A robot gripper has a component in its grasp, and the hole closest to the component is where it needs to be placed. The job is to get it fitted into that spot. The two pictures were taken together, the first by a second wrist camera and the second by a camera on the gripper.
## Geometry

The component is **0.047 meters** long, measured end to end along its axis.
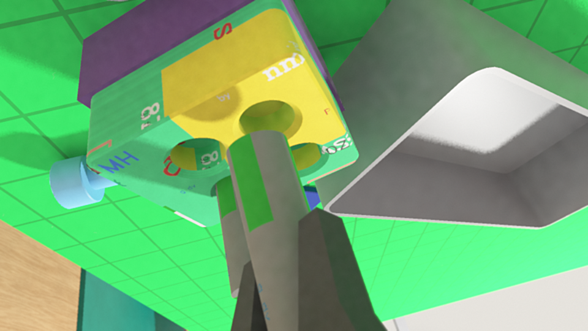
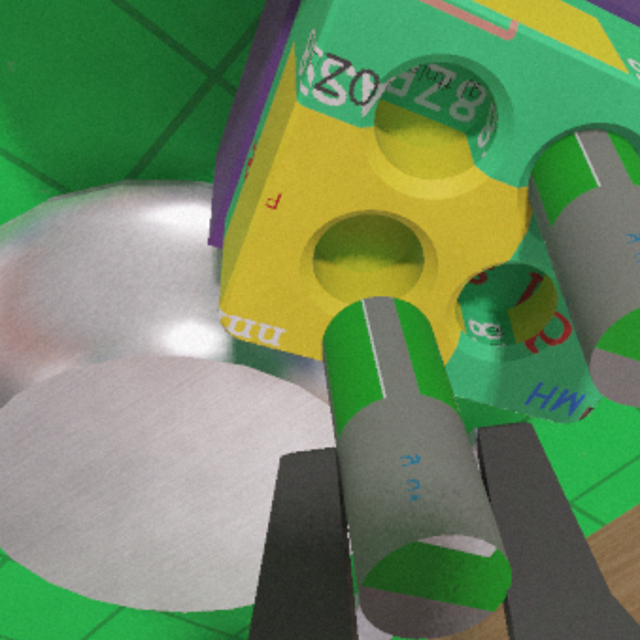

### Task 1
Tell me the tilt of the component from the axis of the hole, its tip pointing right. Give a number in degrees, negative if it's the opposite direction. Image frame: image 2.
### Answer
-4

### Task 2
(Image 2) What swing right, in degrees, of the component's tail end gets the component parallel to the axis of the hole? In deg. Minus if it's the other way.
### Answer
-4

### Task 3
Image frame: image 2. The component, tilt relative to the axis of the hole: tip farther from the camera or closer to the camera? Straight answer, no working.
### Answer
farther

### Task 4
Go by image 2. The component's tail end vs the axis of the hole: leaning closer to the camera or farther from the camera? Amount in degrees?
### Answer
6 deg closer

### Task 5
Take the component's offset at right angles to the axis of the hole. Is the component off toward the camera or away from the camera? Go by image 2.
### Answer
away from the camera
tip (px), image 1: (257, 148)
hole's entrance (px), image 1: (268, 125)
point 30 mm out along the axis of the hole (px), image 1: (292, 216)
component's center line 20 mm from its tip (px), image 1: (276, 217)
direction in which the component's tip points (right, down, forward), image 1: [-0.27, -0.86, 0.44]
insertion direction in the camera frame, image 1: [-0.23, -0.80, 0.55]
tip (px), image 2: (378, 345)
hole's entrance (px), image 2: (369, 270)
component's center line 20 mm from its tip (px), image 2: (398, 430)
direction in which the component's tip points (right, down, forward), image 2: [-0.20, -0.63, 0.75]
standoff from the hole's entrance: 10.2 mm
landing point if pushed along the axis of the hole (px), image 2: (373, 302)
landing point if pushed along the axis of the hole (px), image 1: (250, 119)

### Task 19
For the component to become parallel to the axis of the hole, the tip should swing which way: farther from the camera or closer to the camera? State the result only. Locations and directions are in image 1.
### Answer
farther

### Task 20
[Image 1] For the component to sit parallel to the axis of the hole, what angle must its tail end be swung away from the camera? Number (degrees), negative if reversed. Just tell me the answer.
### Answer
-7
